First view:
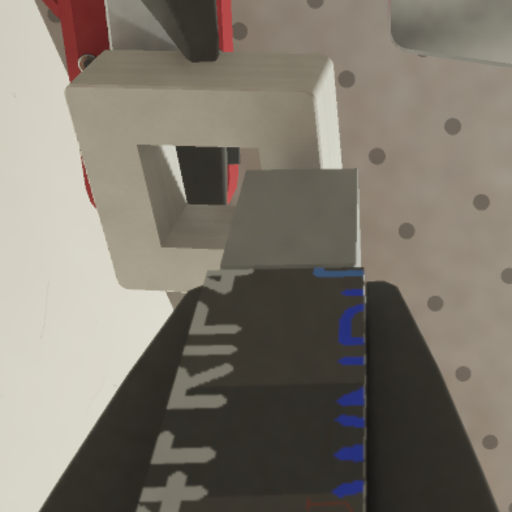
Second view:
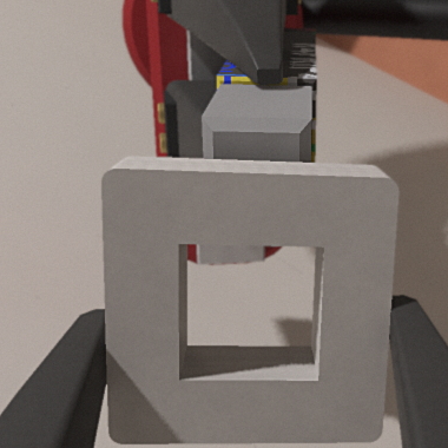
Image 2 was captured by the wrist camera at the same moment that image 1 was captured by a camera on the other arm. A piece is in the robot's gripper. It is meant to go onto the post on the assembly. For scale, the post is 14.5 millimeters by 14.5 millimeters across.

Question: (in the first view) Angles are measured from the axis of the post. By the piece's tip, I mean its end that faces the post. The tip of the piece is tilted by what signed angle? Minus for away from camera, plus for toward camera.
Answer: -6°

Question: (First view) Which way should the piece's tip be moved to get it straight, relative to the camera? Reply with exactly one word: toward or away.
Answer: toward

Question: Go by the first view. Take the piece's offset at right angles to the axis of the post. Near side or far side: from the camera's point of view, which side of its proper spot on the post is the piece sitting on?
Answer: Far side

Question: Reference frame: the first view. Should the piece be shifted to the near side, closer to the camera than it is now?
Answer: Yes

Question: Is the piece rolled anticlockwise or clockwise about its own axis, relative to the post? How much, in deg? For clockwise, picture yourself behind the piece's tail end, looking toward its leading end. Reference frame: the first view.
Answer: Clockwise, 2°

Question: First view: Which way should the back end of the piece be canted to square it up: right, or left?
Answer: It should be canted left.

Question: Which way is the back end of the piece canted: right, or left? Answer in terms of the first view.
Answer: It's canted right.

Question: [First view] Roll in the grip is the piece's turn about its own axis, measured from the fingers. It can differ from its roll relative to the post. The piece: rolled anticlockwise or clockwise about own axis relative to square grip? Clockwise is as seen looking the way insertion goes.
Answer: Clockwise
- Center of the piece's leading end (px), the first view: (207, 200)
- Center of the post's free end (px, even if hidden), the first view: (306, 212)
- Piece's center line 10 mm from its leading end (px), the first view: (227, 165)
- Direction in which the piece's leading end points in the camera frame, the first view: [-0.10, 0.58, -0.81]
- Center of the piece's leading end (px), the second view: (251, 286)
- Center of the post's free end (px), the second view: (256, 174)
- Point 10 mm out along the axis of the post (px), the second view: (251, 197)
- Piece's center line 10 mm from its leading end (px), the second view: (250, 309)
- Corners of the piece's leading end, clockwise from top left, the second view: (118, 155), (383, 165), (368, 402), (124, 403)
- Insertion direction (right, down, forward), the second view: [-0.04, -0.40, 0.92]
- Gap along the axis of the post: 5 mm
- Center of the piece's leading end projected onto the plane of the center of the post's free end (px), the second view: (253, 270)
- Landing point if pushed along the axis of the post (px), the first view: (201, 218)

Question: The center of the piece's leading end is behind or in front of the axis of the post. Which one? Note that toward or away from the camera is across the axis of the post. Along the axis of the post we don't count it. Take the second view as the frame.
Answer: Behind

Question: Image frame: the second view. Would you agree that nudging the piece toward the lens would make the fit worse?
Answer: No
